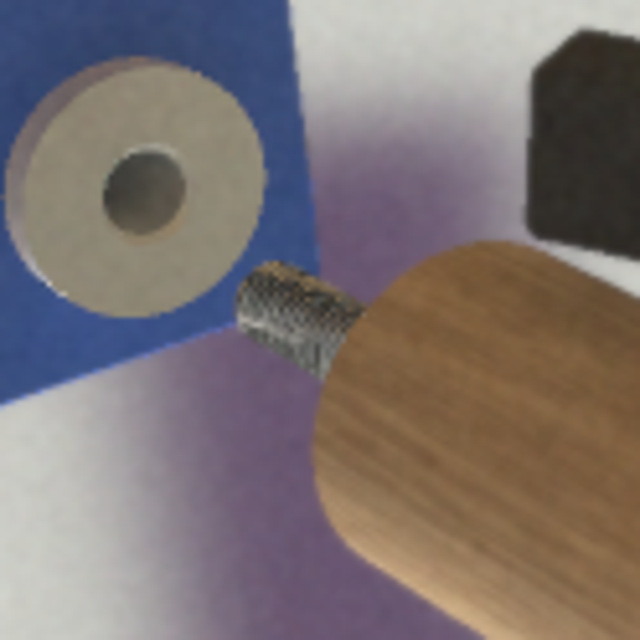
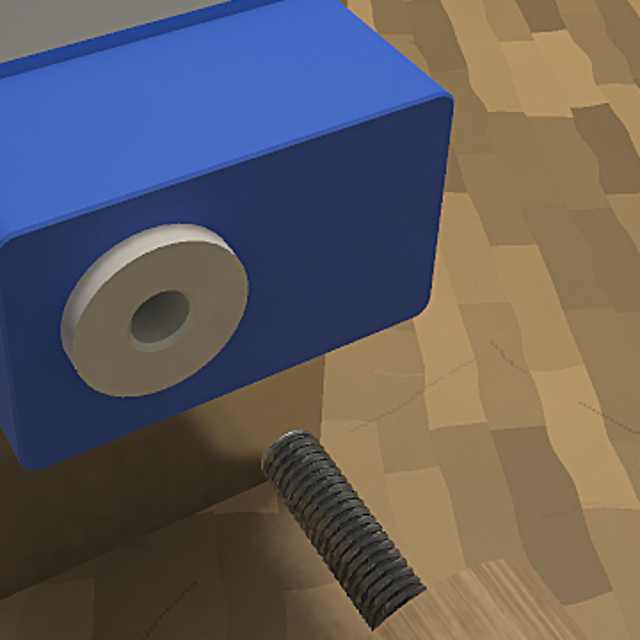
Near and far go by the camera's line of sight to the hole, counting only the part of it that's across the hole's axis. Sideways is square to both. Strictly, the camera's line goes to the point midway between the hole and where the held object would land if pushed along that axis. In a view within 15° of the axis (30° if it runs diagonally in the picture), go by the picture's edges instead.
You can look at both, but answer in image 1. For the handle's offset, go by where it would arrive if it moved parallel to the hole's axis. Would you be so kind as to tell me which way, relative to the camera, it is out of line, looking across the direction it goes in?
Toward the camera
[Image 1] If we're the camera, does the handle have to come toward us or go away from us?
away from us
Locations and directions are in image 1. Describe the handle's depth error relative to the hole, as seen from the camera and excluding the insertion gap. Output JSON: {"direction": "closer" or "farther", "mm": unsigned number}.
{"direction": "closer", "mm": 1.3}
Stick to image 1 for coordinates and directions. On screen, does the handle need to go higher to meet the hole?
Yes
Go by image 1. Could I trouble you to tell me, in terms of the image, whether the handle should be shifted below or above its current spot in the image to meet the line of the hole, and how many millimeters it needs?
Above, 1.9 mm
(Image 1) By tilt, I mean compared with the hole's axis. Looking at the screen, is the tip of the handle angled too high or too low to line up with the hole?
Too low
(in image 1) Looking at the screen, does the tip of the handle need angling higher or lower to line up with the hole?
Higher
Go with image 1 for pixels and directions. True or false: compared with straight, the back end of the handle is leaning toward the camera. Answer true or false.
true
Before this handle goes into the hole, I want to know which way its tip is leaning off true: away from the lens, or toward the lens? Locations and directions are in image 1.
Away from the lens
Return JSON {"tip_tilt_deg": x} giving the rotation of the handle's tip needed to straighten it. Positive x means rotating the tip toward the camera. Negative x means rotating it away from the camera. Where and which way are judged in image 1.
{"tip_tilt_deg": 2}
